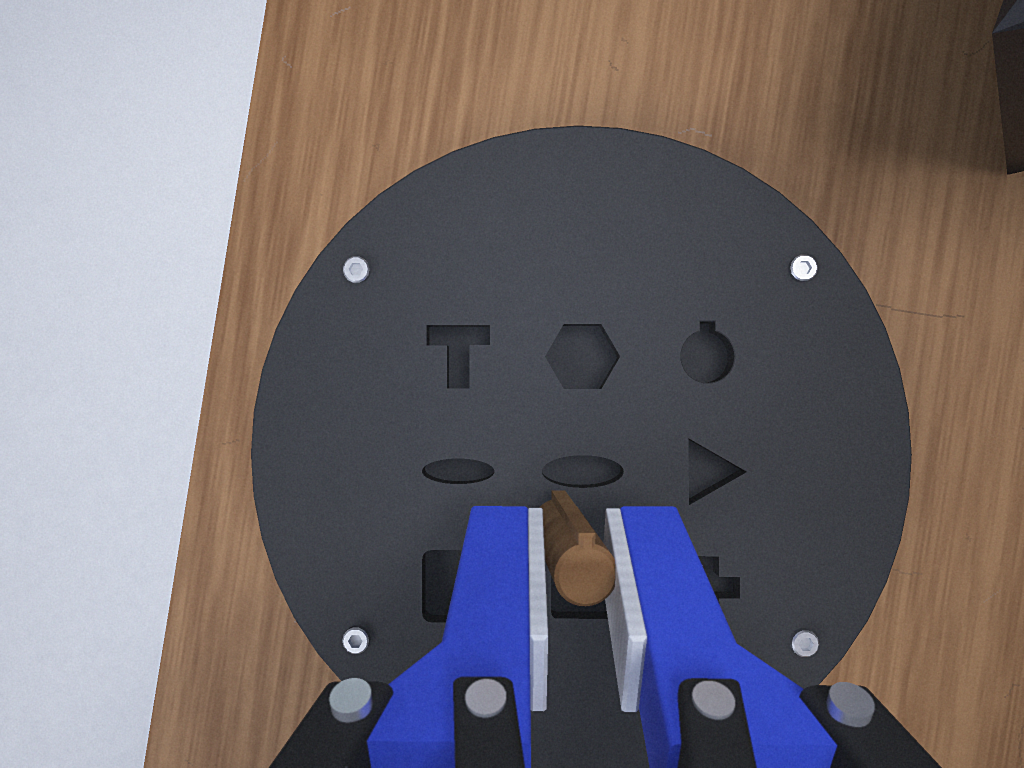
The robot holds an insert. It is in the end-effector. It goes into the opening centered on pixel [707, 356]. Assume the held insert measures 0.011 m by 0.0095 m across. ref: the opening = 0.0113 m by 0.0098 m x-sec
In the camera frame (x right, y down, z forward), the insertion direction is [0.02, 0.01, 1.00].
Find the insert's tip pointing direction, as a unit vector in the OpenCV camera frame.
[-0.10, -0.10, 0.99]

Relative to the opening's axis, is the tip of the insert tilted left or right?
Left

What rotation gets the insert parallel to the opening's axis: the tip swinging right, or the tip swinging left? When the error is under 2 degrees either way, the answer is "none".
Right

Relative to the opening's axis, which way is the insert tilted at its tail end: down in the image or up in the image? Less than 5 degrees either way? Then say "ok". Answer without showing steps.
Down

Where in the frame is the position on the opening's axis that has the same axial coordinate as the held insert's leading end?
(709, 356)

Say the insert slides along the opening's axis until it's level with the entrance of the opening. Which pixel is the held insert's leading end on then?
(557, 522)

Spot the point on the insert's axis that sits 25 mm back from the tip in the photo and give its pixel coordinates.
(586, 574)

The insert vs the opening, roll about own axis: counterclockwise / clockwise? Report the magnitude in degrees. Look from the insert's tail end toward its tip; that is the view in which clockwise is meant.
0.0 degrees

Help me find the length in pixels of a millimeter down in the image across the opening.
5.4

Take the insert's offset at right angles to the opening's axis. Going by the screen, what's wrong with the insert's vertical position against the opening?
It's low

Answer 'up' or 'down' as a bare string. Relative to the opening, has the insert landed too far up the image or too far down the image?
down

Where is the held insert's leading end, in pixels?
(557, 523)
